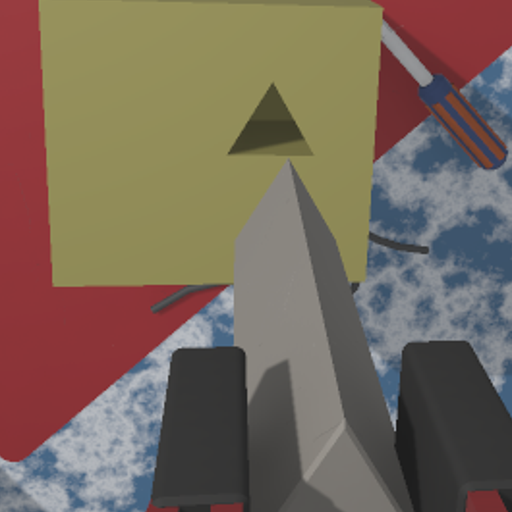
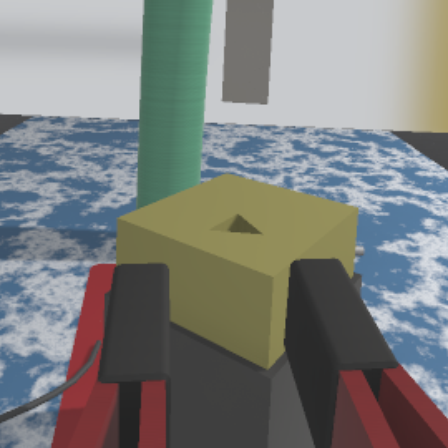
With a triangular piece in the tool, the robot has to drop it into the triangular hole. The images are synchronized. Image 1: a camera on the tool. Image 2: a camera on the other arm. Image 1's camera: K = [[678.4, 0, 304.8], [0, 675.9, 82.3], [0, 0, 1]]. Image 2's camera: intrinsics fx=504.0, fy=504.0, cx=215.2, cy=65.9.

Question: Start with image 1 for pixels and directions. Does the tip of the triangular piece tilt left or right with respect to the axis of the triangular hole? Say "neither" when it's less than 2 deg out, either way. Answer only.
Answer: neither

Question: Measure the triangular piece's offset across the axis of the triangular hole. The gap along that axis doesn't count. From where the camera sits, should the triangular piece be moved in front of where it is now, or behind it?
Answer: behind

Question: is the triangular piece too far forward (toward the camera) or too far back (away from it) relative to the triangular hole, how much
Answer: too far forward, 1.4 mm

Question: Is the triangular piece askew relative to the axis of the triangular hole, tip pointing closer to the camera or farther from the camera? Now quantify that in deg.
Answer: Farther, 0.1 deg
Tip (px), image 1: (286, 212)
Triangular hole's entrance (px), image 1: (271, 131)
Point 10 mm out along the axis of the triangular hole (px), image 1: (273, 141)
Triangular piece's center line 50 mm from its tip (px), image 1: (310, 357)
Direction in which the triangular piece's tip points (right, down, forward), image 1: [-0.10, -0.23, 0.97]
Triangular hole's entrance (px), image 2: (236, 225)
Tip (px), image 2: (245, 101)
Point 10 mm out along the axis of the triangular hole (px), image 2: (237, 206)
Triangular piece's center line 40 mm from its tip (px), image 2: (249, 18)
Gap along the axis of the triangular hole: 63.3 mm
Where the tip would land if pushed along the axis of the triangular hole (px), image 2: (238, 226)
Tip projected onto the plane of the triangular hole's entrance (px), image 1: (271, 126)

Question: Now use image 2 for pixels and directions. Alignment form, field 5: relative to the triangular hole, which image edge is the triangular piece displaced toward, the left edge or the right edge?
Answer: Right edge

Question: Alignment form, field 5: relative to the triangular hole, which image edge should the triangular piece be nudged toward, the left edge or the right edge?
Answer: Left edge
